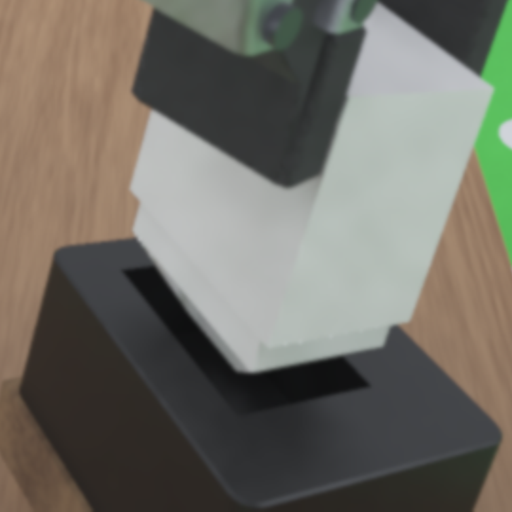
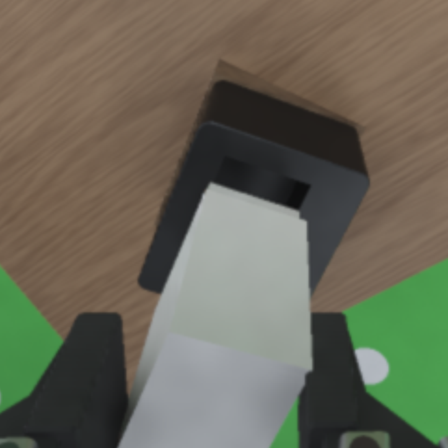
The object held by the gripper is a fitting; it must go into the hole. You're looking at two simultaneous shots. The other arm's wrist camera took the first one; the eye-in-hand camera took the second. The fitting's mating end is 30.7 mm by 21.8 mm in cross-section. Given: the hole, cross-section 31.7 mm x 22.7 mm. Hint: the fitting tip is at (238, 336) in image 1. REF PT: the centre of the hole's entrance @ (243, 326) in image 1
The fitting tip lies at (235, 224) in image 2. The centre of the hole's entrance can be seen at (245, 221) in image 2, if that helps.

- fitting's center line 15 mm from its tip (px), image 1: (267, 244)
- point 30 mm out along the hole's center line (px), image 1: (301, 140)
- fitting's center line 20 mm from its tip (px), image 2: (225, 288)
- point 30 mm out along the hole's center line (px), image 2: (233, 324)
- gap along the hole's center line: 0.2 mm
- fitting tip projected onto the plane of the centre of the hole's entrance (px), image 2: (235, 224)
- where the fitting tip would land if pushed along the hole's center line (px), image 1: (238, 337)

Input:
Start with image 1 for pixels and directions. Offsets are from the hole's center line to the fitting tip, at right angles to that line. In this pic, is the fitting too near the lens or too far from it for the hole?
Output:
Too near

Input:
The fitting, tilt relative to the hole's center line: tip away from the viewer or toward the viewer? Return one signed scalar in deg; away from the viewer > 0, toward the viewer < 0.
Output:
0

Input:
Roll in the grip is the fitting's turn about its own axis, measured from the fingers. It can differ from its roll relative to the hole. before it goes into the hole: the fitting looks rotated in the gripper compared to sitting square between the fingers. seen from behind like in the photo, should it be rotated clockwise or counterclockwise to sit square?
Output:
counterclockwise

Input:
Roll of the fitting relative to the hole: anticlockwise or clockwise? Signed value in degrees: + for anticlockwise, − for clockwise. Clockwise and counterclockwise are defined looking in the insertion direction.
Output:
0
